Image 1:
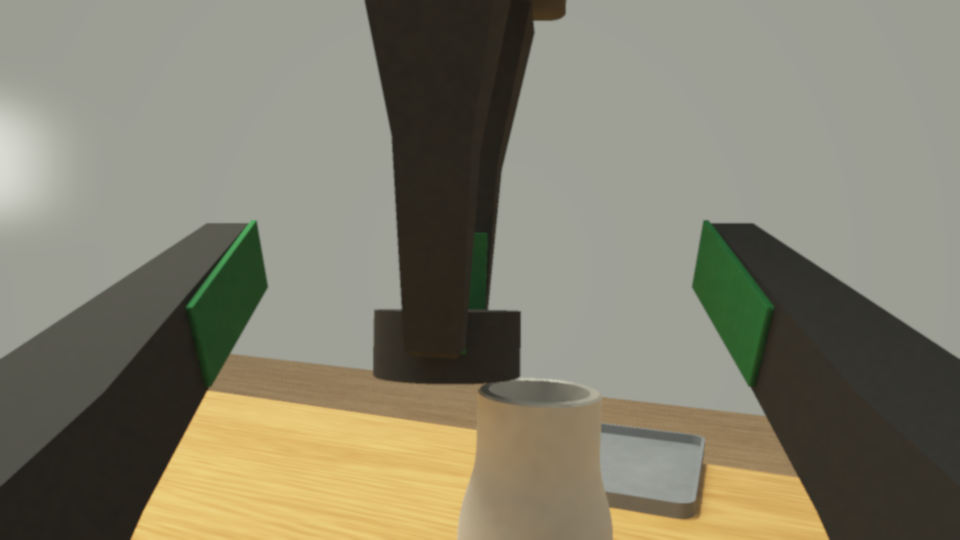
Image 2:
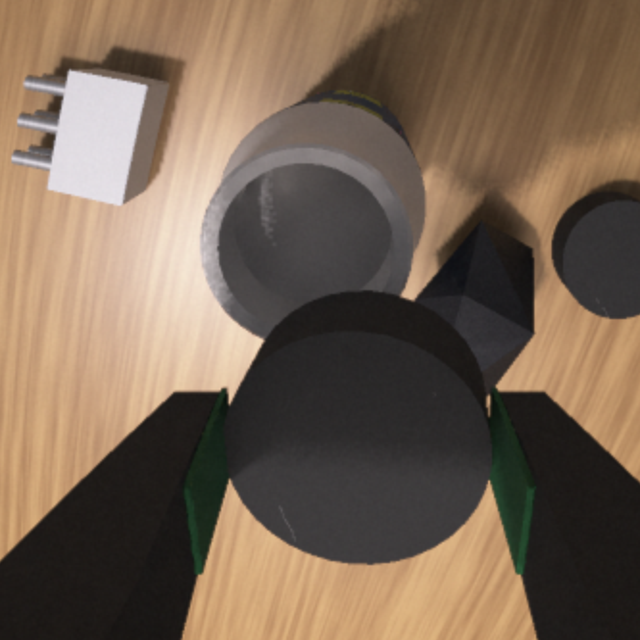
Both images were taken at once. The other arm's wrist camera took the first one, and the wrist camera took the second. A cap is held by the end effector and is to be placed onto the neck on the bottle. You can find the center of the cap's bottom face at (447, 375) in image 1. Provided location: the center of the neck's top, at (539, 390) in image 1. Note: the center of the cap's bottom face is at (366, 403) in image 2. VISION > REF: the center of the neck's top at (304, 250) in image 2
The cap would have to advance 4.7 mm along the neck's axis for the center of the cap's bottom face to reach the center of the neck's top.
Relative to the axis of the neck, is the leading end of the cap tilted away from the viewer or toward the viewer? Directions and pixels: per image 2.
Toward
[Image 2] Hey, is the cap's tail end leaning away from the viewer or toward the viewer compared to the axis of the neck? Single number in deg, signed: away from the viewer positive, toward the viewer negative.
2.2
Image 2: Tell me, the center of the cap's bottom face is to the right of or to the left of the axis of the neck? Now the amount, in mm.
13.2 mm right
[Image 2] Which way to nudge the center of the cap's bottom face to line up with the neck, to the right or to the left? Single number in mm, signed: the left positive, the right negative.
13.2
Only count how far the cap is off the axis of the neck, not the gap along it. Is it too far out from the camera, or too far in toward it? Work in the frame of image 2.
Too far out from the camera, 22.6 mm.
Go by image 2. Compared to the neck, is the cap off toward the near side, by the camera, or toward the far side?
Toward the far side, 22.6 mm.
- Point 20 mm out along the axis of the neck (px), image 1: (541, 318)
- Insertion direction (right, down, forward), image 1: [-0.03, 1.00, 0.03]
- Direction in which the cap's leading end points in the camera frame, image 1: [-0.01, 1.00, -0.04]
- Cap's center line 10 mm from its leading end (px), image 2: (360, 433)
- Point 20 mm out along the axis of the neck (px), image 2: (291, 286)
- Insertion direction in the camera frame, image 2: [0.02, -0.48, 0.88]
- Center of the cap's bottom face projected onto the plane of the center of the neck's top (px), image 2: (366, 391)
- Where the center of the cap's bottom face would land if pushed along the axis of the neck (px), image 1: (446, 393)
